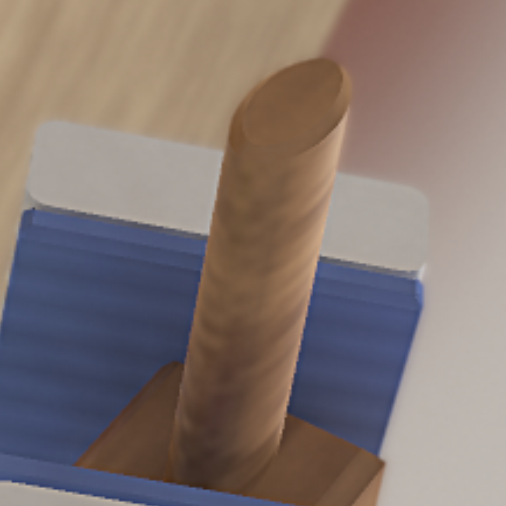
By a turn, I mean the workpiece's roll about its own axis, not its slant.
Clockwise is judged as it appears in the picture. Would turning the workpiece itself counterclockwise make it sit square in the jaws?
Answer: Yes
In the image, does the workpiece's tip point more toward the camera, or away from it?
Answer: Toward
